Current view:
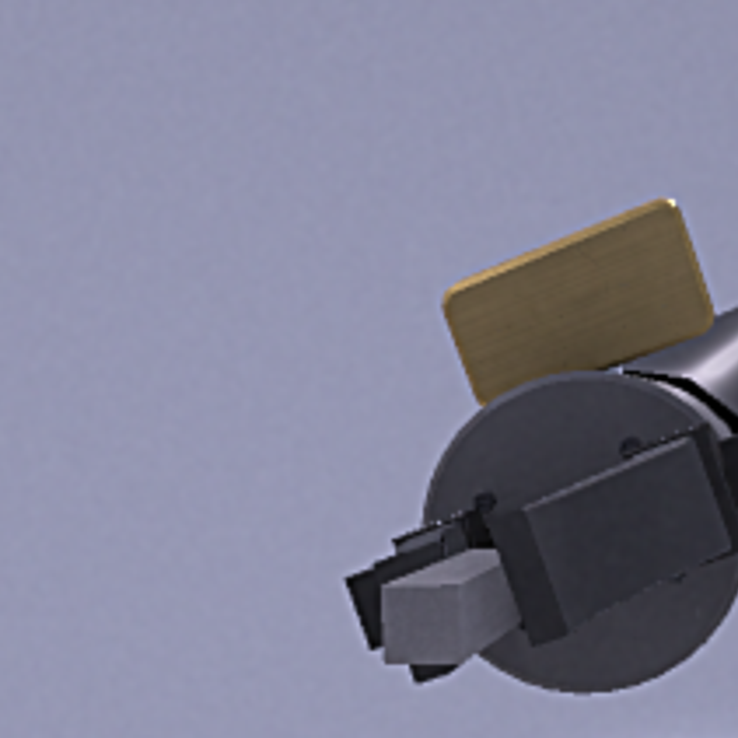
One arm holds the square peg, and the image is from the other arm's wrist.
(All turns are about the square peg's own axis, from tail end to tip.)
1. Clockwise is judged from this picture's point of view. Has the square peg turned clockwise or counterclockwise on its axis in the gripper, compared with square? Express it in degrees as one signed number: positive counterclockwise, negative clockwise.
-18
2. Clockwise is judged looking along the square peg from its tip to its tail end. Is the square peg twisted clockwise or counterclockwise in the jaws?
clockwise
